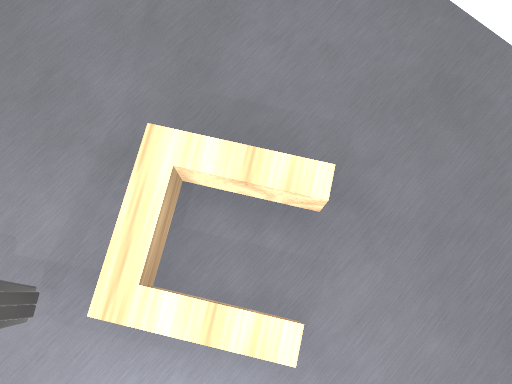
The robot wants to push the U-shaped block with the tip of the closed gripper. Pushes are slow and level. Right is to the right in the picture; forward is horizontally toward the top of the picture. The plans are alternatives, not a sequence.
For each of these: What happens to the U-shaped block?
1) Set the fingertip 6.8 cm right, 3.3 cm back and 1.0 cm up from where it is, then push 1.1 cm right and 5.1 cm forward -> It slides along with almost no turn.
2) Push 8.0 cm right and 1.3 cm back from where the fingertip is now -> It slides, and turns counterclockwise by about 30° (seen from above).
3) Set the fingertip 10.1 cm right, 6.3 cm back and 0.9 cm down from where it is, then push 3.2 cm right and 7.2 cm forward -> It slides, and turns counterclockwise by about 30° (seen from above).
